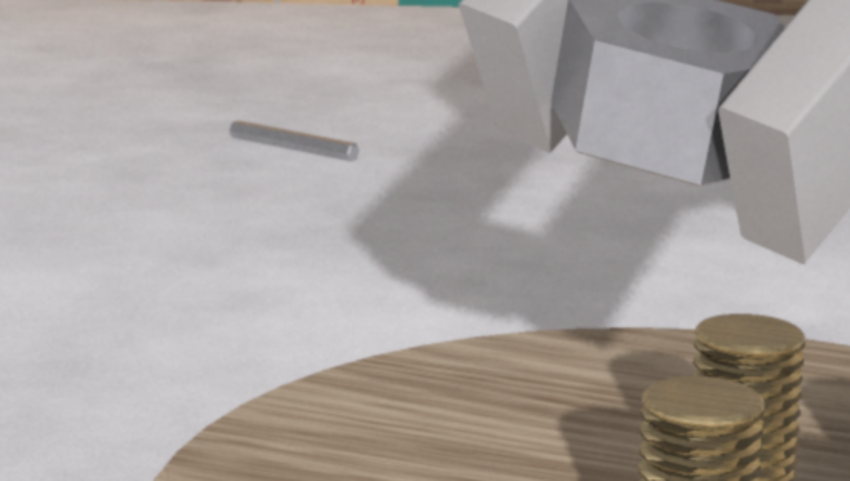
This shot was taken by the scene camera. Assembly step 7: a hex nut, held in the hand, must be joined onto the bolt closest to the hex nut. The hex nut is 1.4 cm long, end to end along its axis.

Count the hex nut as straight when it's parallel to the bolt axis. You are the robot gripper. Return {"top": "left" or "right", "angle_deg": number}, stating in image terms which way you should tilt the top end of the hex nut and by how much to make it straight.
{"top": "left", "angle_deg": 8}
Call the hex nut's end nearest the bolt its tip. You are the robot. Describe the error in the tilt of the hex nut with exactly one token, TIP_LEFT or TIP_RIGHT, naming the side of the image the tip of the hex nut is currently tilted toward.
TIP_LEFT
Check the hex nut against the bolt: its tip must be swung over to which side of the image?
Right
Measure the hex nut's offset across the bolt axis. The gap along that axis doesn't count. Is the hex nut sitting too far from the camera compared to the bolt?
No
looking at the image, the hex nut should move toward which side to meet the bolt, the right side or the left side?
the right side
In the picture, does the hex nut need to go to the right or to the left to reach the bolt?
It needs to go to the right.
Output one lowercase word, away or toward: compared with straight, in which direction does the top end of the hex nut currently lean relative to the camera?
toward
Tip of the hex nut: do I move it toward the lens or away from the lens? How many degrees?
Toward the lens, 9°
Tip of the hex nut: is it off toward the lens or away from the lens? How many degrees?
Away from the lens, 9°
